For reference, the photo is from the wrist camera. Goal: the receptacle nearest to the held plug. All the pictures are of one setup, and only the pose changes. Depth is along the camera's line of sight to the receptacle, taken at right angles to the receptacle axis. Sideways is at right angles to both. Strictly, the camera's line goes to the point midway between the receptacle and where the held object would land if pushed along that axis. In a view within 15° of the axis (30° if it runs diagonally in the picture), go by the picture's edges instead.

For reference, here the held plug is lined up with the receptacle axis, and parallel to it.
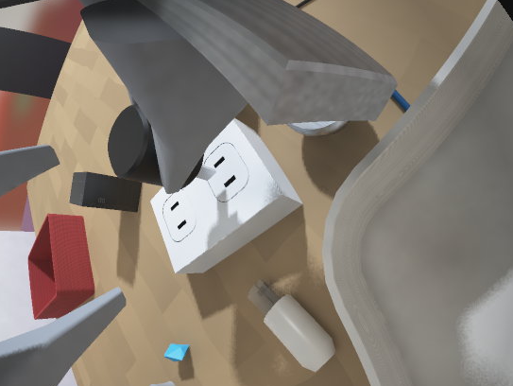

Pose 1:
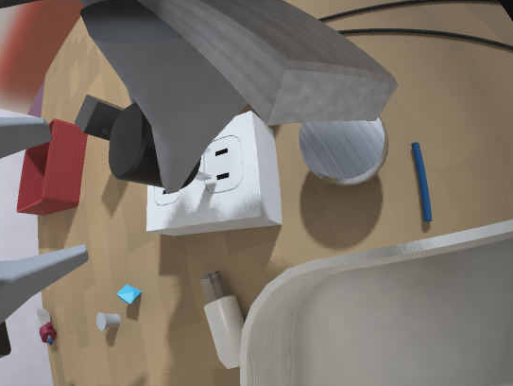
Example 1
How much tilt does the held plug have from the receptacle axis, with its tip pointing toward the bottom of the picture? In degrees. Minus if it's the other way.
-4
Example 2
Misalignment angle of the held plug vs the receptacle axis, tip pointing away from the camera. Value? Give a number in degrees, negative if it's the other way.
-2
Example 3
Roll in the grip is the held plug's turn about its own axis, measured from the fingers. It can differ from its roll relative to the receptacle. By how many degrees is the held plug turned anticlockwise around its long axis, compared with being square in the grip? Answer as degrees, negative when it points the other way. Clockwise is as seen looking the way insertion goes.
-29
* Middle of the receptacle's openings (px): (222, 164)

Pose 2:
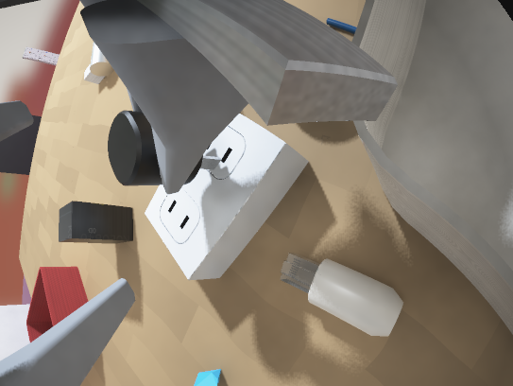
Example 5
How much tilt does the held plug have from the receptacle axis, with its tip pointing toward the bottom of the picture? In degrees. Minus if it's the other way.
-12
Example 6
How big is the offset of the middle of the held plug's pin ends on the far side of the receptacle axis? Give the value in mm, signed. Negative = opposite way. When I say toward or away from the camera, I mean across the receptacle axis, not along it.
+0.6
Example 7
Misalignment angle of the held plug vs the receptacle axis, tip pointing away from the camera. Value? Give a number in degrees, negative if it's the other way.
-2
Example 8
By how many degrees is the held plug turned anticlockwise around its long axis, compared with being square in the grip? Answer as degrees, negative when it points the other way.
+1
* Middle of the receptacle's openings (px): (217, 148)

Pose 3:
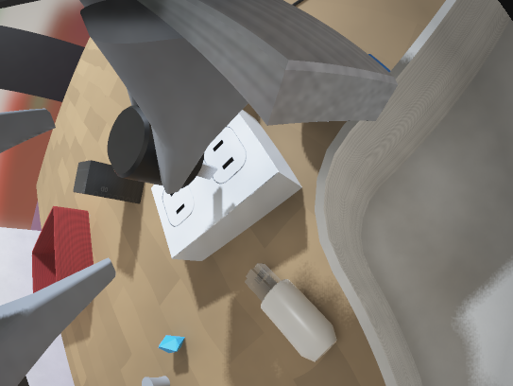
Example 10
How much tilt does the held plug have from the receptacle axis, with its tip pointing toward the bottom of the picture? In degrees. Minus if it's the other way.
-2
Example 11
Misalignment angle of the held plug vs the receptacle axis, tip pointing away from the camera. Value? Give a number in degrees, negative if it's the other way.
+3
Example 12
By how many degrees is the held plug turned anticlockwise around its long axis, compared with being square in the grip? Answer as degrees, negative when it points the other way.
+9
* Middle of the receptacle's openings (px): (222, 154)

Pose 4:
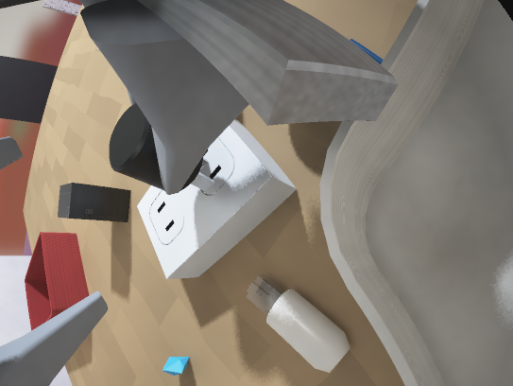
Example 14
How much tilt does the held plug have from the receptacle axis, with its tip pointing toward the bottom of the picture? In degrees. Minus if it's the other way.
+10
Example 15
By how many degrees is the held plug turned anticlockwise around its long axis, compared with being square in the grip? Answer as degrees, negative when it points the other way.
-5
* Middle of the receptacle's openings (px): (208, 163)

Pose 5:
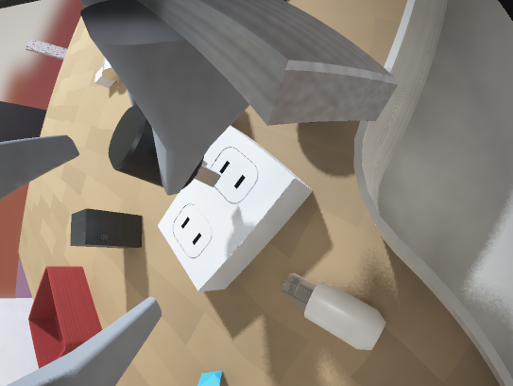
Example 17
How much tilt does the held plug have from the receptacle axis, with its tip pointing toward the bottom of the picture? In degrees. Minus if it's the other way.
+5
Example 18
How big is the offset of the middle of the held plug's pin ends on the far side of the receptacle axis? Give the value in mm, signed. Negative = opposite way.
-2.3
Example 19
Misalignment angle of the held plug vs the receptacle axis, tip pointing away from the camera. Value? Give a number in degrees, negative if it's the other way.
-10
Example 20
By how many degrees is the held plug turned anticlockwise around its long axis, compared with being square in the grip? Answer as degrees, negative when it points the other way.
+19
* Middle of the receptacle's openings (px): (231, 174)

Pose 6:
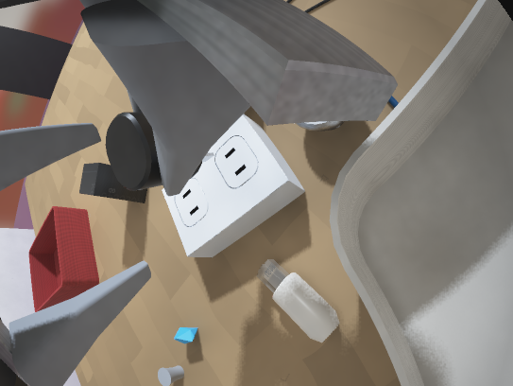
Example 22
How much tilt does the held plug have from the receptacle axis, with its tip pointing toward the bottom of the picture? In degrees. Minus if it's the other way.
-18
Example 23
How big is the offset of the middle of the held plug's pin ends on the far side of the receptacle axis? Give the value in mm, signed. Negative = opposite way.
-2.3
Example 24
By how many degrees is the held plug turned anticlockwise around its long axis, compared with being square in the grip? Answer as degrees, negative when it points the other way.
-16
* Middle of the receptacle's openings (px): (235, 161)

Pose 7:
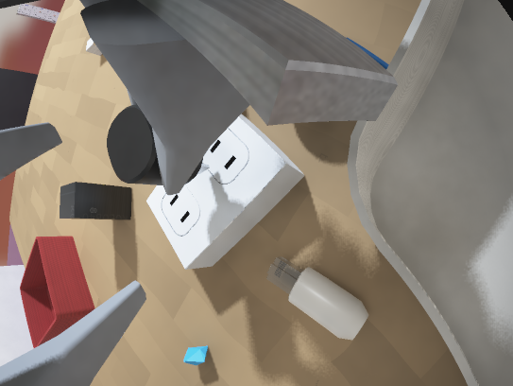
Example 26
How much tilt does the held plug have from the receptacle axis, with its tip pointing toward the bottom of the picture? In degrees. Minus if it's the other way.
-2
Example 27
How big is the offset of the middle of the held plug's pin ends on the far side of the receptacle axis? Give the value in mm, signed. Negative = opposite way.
+4.3
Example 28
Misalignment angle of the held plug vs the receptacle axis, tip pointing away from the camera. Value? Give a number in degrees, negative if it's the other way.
+6
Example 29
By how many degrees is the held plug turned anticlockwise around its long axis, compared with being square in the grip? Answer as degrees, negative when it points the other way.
-10
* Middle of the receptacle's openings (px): (222, 154)
